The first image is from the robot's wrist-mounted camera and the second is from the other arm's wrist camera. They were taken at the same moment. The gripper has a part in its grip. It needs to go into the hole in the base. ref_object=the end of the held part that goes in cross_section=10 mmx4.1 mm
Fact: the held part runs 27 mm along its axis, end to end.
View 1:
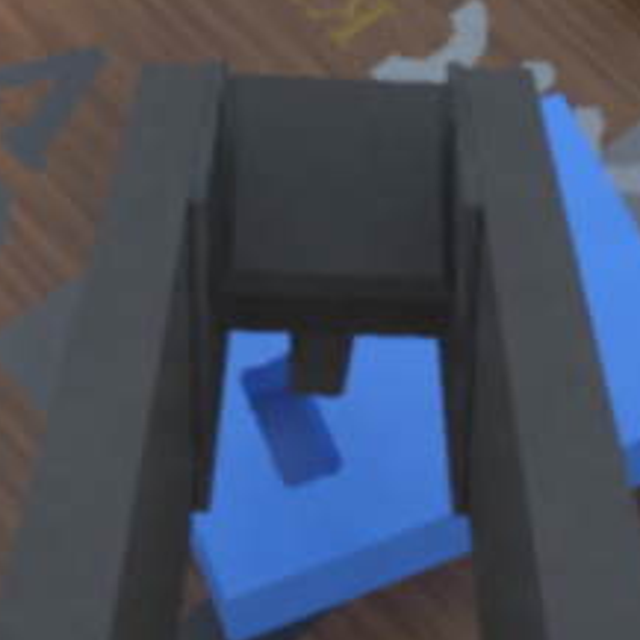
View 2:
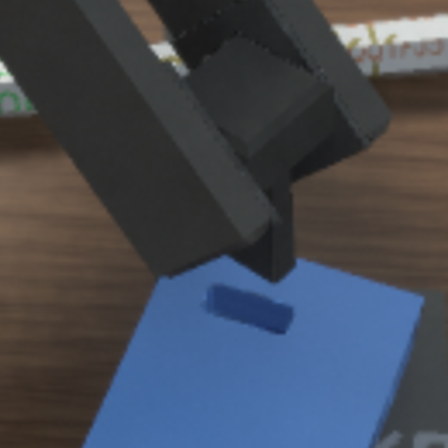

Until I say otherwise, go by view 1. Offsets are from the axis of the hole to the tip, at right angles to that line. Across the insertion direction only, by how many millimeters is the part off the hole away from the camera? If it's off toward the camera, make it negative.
+1.0 mm
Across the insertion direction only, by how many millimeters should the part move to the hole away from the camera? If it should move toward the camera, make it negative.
-1.0 mm
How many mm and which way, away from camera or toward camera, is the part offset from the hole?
1.0 mm away from the camera.
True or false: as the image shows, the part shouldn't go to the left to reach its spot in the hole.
False
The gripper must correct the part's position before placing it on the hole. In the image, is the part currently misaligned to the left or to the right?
To the right
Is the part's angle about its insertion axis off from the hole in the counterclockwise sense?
No.
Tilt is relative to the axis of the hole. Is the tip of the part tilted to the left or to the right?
The tip is tilted to the left.
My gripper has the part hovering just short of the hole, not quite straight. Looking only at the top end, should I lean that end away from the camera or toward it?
Away from the camera.
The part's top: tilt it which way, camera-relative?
Away from the camera.
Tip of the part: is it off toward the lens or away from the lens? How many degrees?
Away from the lens, 8°
